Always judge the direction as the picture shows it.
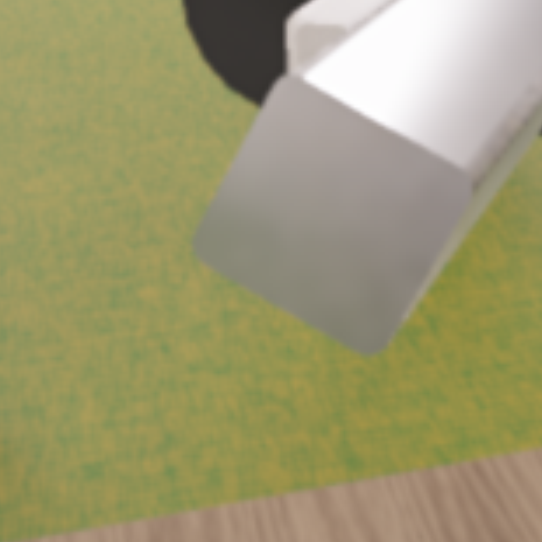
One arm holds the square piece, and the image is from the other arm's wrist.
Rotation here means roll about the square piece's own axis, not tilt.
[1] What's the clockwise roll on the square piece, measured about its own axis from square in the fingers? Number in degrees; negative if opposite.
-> 30

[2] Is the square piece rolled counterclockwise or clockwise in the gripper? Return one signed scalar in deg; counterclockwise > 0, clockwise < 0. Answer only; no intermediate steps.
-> -30
